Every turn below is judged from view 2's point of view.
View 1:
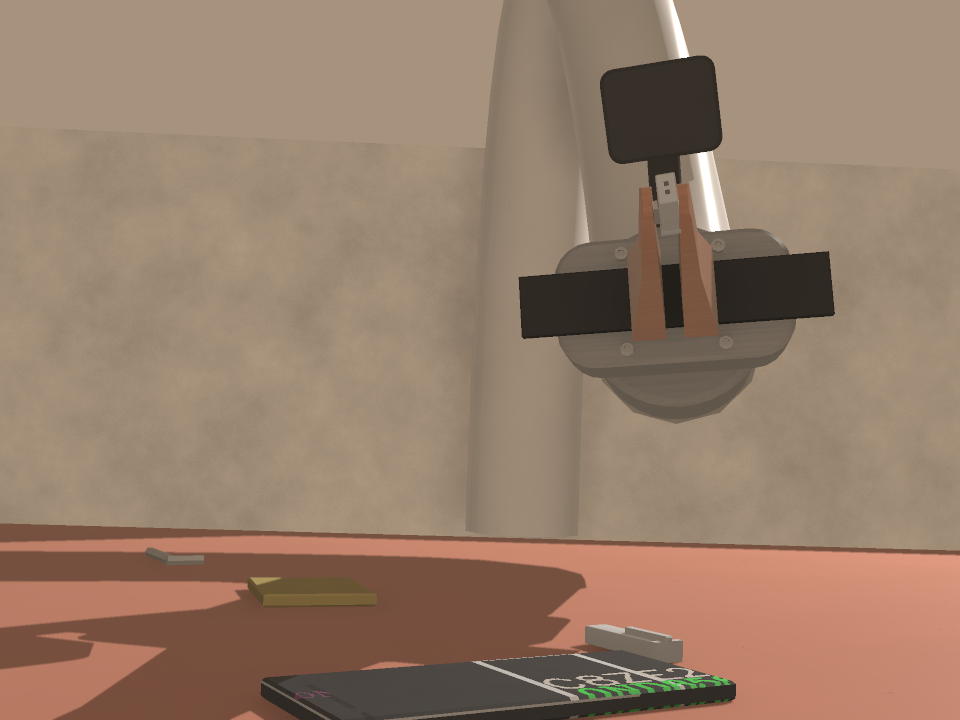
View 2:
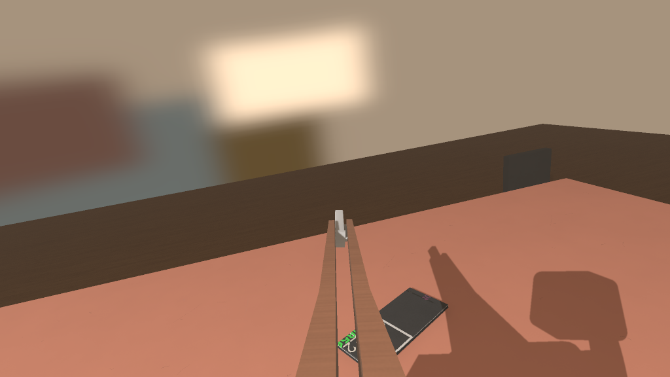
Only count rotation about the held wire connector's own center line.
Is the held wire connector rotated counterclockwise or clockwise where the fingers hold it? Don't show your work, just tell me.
clockwise
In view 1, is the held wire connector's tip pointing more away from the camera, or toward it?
toward
